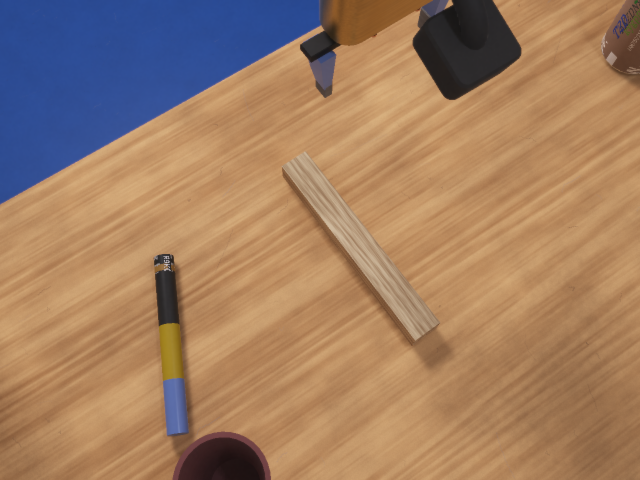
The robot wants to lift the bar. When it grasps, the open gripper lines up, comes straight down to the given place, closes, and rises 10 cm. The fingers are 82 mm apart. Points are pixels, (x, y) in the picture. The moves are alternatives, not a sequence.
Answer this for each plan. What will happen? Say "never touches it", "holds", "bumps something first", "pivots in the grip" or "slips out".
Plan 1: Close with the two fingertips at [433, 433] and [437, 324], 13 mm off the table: bumps something first
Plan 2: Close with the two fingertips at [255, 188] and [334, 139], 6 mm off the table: holds
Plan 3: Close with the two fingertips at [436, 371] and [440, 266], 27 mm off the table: never touches it
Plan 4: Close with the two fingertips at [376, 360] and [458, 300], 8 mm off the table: holds
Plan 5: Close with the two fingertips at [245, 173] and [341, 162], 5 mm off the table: slips out
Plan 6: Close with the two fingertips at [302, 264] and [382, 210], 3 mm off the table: holds
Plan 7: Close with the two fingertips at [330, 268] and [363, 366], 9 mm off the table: never touches it
